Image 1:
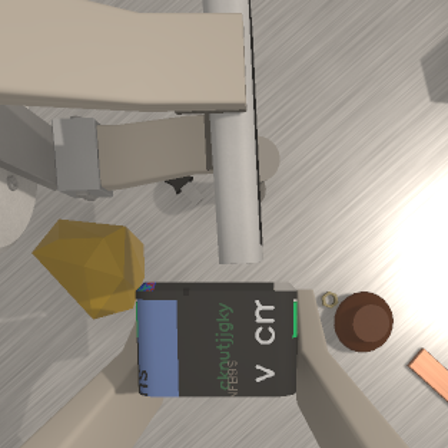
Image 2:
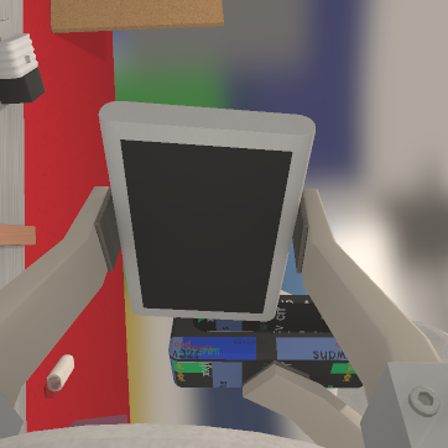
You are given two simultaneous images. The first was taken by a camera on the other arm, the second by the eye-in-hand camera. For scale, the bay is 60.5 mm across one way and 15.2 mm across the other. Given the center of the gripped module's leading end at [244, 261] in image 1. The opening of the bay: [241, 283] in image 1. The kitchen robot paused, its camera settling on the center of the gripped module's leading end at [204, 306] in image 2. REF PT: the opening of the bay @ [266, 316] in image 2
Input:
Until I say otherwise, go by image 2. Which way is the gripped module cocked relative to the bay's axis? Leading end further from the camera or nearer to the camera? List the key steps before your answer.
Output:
Leading end at [204, 306]
50 mm back along its center line: [206, 210]
If it were straight, that would be at [197, 205]
The difference has a component of 4.3 px nearer to the camera
At about 1.9 px/mm, that's 4.3 / 1.9 = 2.3 mm
Its back end leans asin(2.3 / 50) = 3° that way, so its leading end points further from the camera
Answer: Further

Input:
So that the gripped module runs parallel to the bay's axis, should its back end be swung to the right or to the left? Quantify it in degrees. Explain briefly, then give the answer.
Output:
Leading end at [204, 306]
50 mm back along its center line: [206, 210]
If it were straight, that would be at [197, 205]
The difference has a component of 10.2 px to the right
At about 3.15 px/mm, that's 10.2 / 3.15 = 3.2 mm
Its back end leans asin(3.2 / 50) = 4° that way, so its leading end points to the left
Answer: Left, 4°

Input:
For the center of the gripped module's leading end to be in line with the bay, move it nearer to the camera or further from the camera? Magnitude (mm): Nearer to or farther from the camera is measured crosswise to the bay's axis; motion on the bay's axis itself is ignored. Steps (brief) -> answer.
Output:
Image 2: leading end at [204, 306], bay at [266, 316]
Image 1: leading end at [244, 261], bay at [241, 283]
Let g be the gap along the axis, d the offset away from image 2's camera, and s the offset to the right in image 2
s ≈ -25.0 mm
In image 2 it looks 1.9 mm out along the axis: 0.62 g + 0.78 d + 0.09 s = 1.9
In image 1 it looks 6.9 mm out along the axis: 1.0 g = 6.9
Solving: g = 6.9 mm, d = -0.2 mm
Answer: Further, 0.2 mm

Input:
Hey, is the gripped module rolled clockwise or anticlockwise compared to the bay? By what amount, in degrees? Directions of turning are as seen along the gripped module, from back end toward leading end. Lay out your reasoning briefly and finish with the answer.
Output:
Across its leading end, its midline runs from [132, 302] to [275, 309]
Matched to the bay, that would run from [132, 302] to [275, 309]
So it's rolled about 0°
Answer: 0°
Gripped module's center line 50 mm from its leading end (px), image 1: [235, 97]
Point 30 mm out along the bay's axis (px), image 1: [240, 170]
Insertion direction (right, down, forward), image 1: [0.00, 0.99, 0.12]
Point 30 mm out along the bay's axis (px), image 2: [270, 265]
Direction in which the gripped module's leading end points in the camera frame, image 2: [-0.08, 0.74, 0.67]
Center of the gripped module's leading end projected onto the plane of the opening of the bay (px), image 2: [205, 317]
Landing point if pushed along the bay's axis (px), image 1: [244, 283]

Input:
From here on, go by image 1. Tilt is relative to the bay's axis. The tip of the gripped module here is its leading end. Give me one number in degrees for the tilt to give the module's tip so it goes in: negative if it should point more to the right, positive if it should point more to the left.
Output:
+3°
